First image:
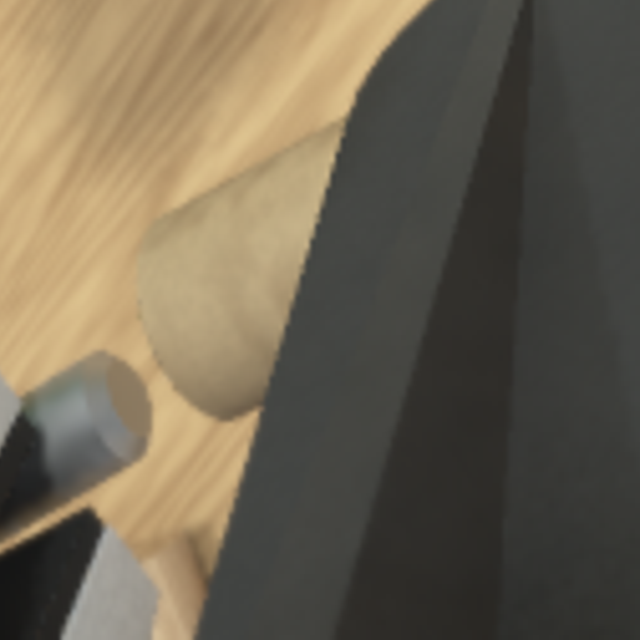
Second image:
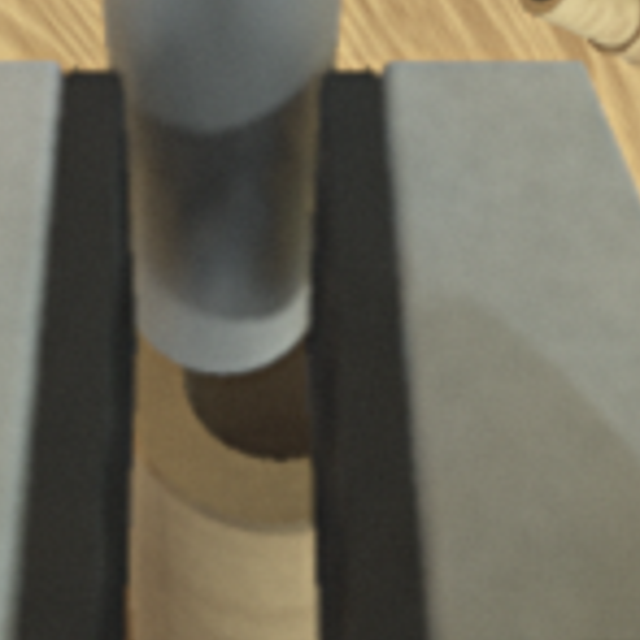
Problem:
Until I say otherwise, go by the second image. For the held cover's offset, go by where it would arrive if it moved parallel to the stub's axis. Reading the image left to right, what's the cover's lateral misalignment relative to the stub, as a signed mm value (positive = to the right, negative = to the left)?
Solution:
+2.3 mm
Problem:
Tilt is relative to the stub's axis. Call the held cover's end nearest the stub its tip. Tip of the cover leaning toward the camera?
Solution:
No
